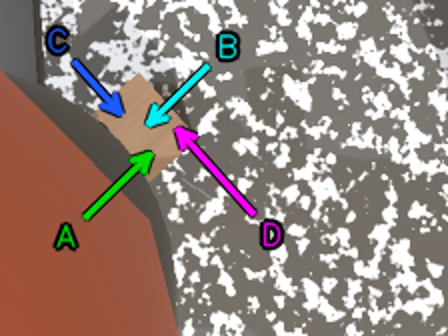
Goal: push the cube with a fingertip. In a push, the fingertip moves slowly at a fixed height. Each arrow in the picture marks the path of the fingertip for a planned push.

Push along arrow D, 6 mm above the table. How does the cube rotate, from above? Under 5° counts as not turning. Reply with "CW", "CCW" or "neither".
CCW
